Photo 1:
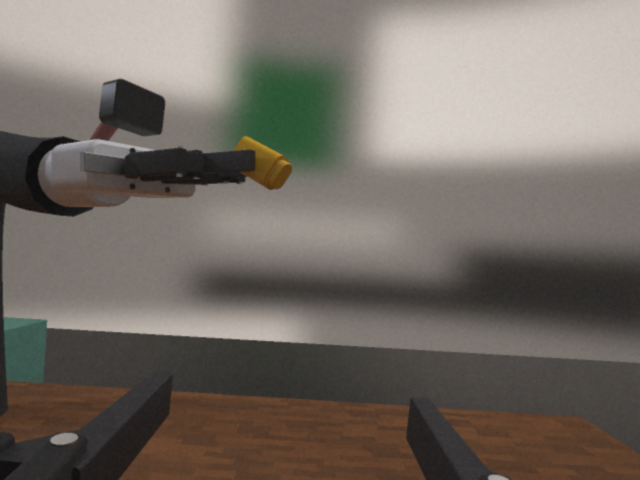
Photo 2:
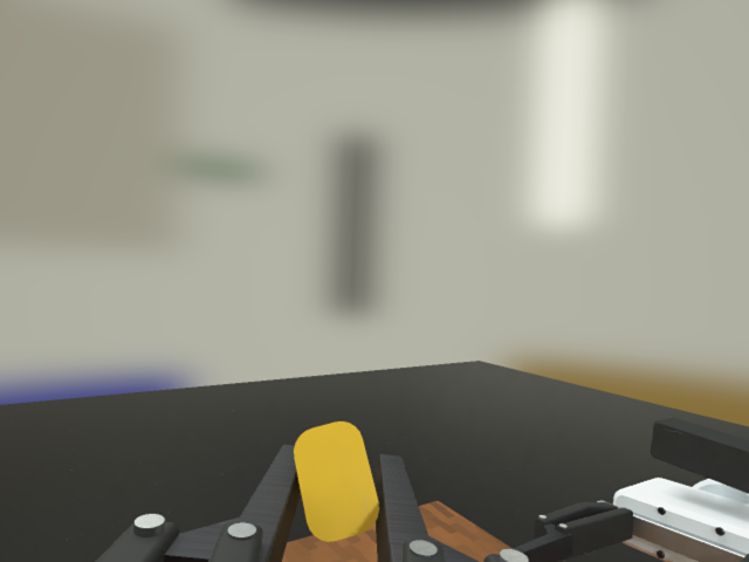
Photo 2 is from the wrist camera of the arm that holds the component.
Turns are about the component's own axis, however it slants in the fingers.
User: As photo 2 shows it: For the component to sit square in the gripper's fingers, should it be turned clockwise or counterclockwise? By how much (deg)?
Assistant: clockwise, 20°

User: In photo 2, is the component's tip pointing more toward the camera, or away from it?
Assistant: away

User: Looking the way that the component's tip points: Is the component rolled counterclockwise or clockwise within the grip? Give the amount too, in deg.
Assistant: counterclockwise, 20°

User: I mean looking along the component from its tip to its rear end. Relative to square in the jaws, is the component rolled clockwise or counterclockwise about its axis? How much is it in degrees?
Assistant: clockwise, 20°

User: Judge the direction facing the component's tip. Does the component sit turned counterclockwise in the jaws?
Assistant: no
